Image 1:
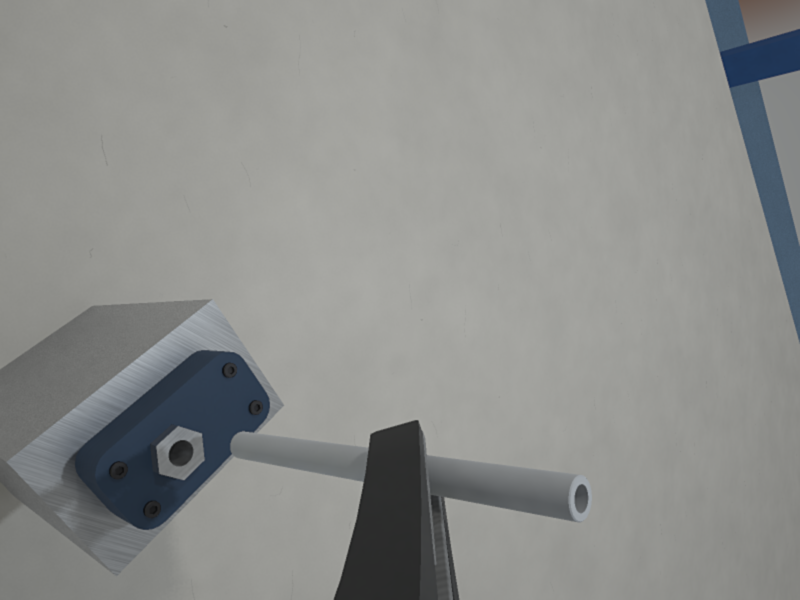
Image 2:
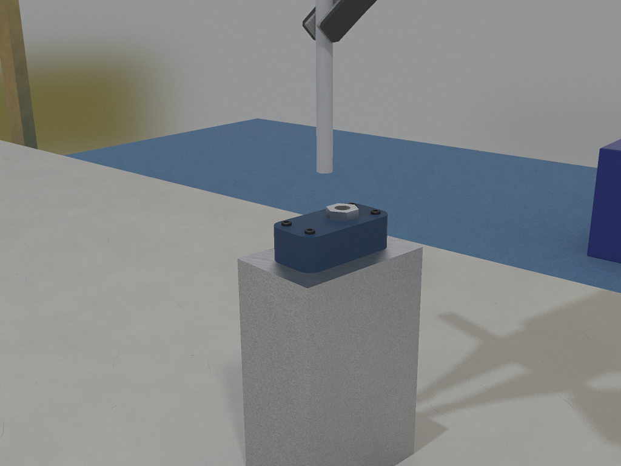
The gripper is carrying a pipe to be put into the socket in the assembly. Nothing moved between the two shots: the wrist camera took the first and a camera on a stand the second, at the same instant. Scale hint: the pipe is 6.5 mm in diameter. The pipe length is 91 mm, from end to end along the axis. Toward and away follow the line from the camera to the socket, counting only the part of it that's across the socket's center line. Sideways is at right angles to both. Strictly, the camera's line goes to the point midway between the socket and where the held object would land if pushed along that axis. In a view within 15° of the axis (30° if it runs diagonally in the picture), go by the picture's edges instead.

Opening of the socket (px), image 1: x=181, y=453
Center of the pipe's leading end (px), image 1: x=242, y=445
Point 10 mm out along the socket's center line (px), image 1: x=199, y=459
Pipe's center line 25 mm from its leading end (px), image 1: x=303, y=454
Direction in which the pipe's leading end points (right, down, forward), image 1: [-0.71, 0.09, 0.70]
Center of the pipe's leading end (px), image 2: x=324, y=171
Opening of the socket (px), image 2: x=342, y=207
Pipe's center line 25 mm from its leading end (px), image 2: x=324, y=109
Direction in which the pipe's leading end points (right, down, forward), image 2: [0.01, 0.93, 0.37]
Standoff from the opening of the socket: 16.7 mm
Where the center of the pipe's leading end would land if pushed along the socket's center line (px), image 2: x=324, y=210
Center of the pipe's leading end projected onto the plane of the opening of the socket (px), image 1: x=209, y=436
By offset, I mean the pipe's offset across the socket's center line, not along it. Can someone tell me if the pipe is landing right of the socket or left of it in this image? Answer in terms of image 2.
It's landing left of it.
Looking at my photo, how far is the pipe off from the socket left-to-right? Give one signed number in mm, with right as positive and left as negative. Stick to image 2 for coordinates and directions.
-7.3 mm
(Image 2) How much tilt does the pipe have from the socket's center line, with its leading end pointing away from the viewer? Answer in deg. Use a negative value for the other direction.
3
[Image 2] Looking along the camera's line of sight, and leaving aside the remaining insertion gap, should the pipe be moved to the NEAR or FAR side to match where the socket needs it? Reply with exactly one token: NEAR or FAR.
FAR
